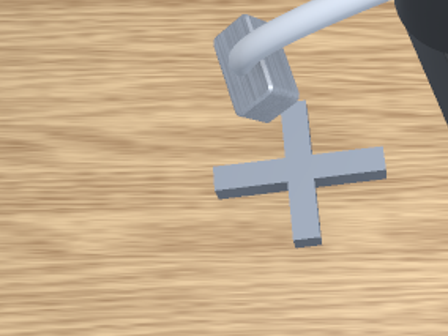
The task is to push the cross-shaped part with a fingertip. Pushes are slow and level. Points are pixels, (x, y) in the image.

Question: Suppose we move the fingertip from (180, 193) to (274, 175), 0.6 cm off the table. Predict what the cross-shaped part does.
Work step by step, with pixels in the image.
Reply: In the image, it goes mostly right.
The center of mass is at (300, 172).
The push's line passes through the center of mass.
Pushing right, through the center of mass, slides it with almost no turn.
Answer: It slides along with almost no turn.
